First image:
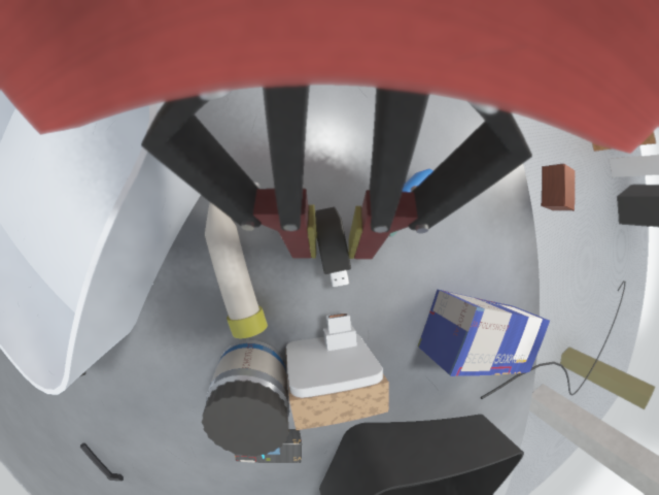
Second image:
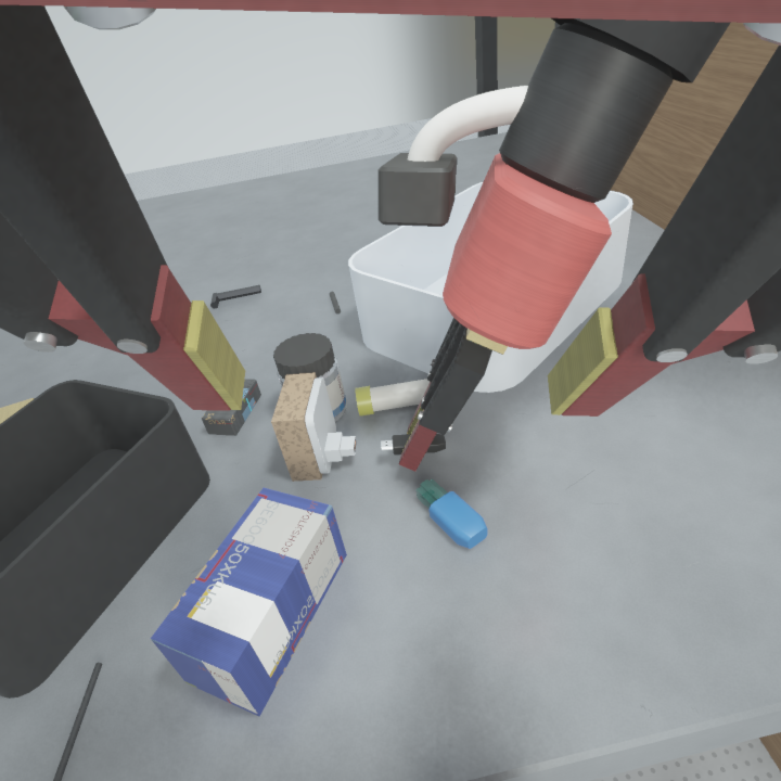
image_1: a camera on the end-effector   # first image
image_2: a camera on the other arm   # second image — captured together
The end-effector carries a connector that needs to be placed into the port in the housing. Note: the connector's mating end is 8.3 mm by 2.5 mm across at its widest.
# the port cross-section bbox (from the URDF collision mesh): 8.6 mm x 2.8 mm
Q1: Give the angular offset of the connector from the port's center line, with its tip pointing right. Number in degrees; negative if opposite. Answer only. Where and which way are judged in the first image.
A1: 6
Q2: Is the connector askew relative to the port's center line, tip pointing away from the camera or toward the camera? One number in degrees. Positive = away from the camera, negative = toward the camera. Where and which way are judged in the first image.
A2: -4
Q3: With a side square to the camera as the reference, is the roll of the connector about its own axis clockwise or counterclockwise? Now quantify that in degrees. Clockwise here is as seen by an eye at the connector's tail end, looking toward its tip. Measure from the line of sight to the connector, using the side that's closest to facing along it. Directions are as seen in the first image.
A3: Hard to tell from this view: probably between 23° clockwise and 5° counterclockwise. A closer look or another angle would help.
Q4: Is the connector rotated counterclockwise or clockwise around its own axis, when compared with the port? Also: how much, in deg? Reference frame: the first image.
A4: clockwise, 10°
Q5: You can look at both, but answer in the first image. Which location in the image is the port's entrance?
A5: (337, 315)
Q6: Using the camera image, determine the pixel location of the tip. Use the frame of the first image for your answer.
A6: (340, 285)
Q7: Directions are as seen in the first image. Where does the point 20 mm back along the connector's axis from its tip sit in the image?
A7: (332, 245)
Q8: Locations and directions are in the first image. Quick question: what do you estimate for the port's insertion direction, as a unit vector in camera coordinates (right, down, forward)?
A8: [0.09, 0.99, 0.12]
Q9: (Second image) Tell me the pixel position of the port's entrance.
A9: (354, 445)
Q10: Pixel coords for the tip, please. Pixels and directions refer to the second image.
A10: (381, 445)
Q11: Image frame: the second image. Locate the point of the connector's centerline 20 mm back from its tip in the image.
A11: (414, 443)
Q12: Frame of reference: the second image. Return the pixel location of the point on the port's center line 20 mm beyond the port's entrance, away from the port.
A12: (388, 443)
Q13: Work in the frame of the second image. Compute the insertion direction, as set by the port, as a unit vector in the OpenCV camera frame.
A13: [-0.99, 0.07, 0.11]
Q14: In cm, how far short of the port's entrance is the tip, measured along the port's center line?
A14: 1.59 cm
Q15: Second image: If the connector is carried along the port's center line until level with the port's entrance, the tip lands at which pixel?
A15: (354, 447)
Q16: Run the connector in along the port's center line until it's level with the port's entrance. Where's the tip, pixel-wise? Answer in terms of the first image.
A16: (343, 315)
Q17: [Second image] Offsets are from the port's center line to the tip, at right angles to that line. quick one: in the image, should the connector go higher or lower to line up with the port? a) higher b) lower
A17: a
